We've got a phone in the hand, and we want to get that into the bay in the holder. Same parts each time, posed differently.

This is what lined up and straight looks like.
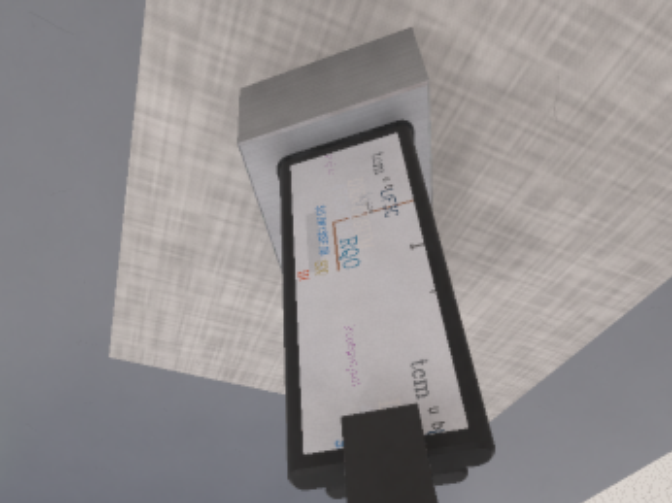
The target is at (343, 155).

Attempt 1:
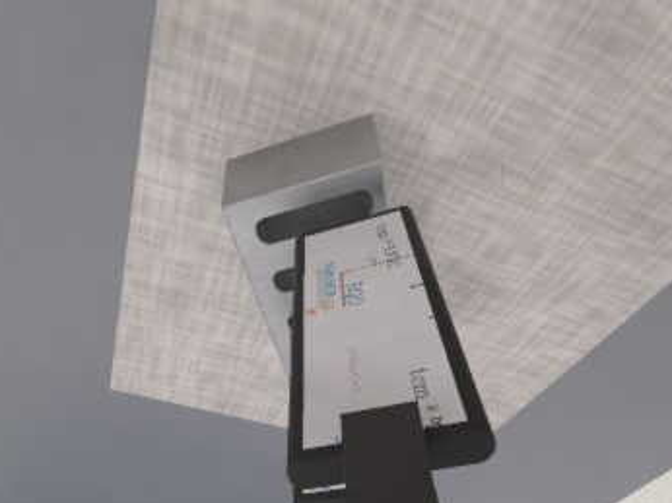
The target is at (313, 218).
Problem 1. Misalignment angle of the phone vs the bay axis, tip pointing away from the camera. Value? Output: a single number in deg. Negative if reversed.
+10
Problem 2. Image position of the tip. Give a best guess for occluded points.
(352, 231)
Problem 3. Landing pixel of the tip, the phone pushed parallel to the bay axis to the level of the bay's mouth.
(350, 217)
